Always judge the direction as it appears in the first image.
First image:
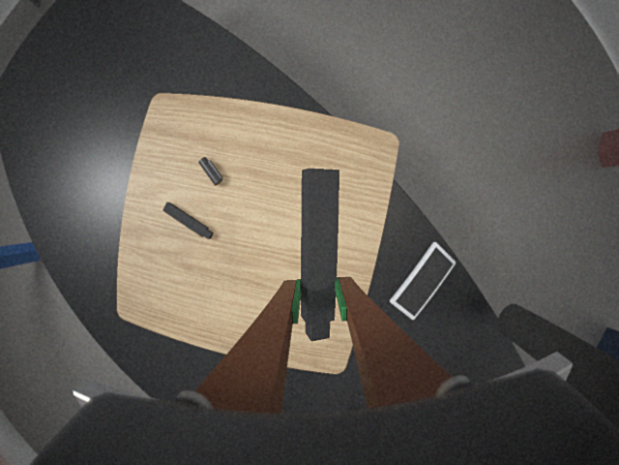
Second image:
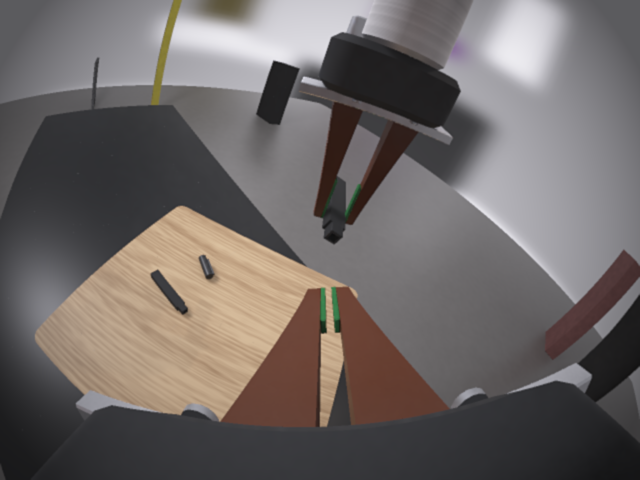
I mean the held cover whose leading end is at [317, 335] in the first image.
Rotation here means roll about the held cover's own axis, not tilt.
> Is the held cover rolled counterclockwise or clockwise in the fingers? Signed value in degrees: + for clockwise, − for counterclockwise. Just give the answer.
-19.7
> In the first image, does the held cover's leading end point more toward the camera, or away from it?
Away
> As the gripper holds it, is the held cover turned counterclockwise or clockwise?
Counterclockwise
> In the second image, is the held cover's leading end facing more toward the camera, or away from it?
Toward
